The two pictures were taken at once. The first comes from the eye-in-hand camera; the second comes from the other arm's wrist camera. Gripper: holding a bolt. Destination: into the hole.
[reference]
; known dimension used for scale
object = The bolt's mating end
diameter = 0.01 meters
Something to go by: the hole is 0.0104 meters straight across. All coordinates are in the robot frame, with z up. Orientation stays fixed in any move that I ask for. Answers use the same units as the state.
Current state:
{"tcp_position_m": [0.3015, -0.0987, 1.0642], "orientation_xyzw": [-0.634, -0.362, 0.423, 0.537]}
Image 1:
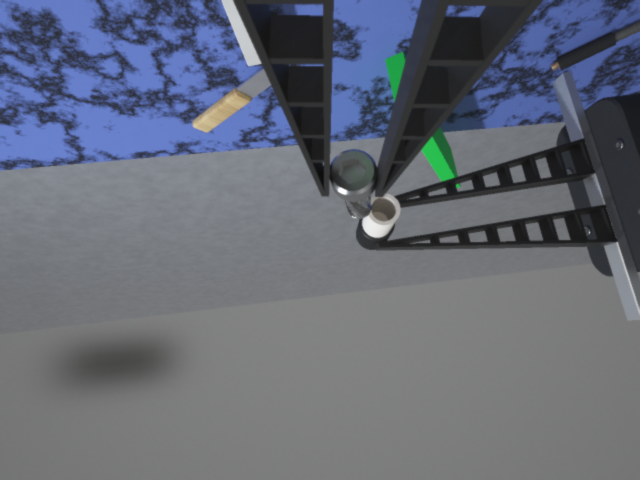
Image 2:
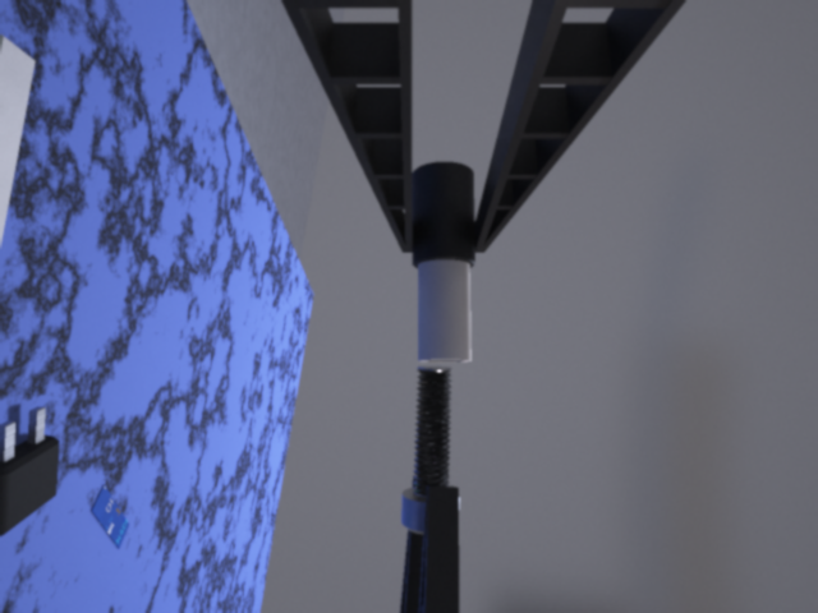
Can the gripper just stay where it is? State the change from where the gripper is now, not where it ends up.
[0.0000, 0.0000, 0.0000]
